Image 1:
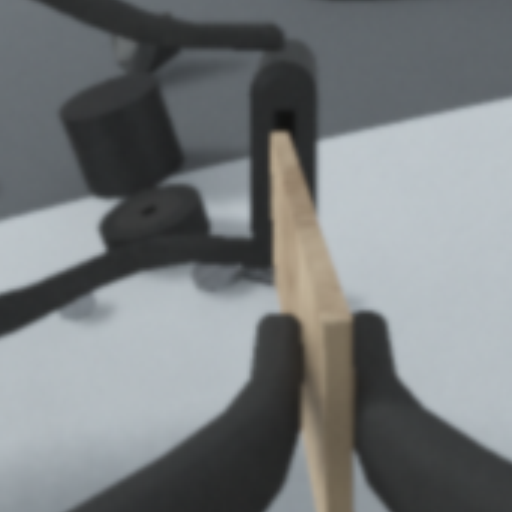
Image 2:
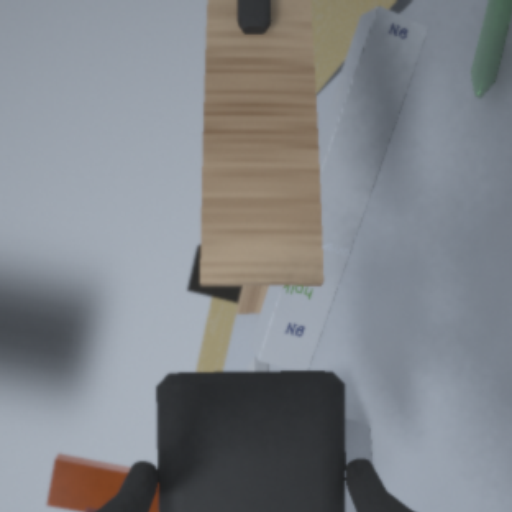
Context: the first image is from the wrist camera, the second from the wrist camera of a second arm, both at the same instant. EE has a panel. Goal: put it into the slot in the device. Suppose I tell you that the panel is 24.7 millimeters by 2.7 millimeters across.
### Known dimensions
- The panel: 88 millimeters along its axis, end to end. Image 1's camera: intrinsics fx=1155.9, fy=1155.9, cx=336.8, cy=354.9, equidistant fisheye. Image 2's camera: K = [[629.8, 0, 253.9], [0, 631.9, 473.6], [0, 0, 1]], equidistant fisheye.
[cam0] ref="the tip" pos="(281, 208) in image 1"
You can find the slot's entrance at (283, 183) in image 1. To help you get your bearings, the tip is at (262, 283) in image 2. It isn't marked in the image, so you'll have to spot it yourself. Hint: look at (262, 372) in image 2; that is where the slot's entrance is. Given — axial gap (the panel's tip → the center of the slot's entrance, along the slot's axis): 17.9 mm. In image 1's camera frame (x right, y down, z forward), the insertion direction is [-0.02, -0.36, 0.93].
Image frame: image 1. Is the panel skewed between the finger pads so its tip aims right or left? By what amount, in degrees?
5° left
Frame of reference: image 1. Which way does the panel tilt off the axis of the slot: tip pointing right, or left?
Left
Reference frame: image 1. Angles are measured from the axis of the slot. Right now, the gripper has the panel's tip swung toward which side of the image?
Left
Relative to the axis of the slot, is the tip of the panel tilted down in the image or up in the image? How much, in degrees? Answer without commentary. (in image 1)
0°
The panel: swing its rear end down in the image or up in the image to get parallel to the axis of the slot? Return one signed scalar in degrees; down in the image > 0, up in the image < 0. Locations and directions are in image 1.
0
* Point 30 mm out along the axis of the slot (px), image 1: (279, 226)
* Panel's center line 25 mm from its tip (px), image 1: (291, 252)
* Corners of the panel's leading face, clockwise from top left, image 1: (270, 133), (287, 132), (291, 281), (275, 281)
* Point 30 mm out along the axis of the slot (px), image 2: (260, 227)
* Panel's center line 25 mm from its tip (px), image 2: (261, 173)
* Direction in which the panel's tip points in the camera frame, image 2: [0.01, 1.00, 0.01]
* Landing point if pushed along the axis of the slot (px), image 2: (263, 372)
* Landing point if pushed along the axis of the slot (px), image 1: (283, 183)
